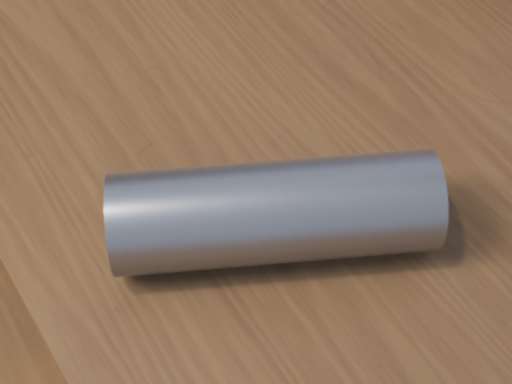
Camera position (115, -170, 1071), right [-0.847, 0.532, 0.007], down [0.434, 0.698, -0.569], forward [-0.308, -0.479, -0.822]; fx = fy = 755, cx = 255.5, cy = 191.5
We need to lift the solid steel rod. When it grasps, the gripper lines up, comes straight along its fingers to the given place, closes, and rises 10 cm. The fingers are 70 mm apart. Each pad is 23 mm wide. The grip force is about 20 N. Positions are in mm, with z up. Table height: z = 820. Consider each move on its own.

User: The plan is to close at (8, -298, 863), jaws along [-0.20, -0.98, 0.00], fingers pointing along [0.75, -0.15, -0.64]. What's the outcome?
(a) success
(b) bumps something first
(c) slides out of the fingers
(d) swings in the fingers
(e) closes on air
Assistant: c

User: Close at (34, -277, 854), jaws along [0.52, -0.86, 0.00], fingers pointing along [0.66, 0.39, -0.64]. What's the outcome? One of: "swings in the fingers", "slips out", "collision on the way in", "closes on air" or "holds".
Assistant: collision on the way in
